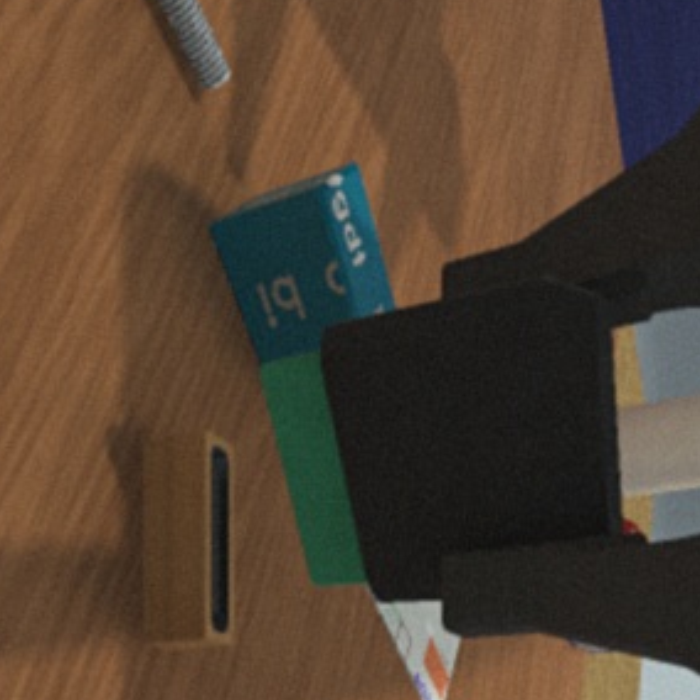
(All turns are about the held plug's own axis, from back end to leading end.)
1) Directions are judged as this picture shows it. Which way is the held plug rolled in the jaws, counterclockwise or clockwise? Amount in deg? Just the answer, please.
counterclockwise, 31 degrees

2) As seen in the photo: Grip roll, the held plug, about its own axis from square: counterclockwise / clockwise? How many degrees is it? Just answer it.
counterclockwise, 31 degrees

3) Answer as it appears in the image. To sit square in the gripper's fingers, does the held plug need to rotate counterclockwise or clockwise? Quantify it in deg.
clockwise, 31 degrees

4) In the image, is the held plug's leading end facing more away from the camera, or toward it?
away

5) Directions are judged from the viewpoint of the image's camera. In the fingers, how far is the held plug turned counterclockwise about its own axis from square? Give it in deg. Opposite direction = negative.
31
